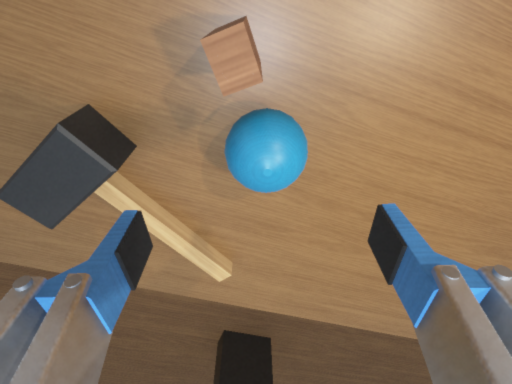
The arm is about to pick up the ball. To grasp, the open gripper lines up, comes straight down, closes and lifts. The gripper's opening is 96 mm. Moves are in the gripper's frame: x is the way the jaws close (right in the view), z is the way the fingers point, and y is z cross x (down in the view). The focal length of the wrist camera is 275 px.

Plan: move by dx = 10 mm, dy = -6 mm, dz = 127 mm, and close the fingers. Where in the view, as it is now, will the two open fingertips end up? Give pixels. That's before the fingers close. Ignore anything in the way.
(208, 114) and (329, 111)

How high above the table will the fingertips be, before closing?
46 mm

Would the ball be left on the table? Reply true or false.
true

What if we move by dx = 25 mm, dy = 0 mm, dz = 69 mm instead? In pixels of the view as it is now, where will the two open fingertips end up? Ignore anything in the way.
(221, 154) and (373, 150)

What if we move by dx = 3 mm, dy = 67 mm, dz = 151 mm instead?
(214, 176) and (308, 174)

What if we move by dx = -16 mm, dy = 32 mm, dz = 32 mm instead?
(151, 232) and (313, 229)

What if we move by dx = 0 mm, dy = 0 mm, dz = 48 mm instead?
(174, 170) and (342, 166)

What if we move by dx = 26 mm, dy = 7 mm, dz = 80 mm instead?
(225, 155) and (366, 151)

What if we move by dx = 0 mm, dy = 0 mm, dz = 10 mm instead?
(154, 214) and (364, 209)

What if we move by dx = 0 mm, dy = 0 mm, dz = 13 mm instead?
(155, 209) and (360, 204)
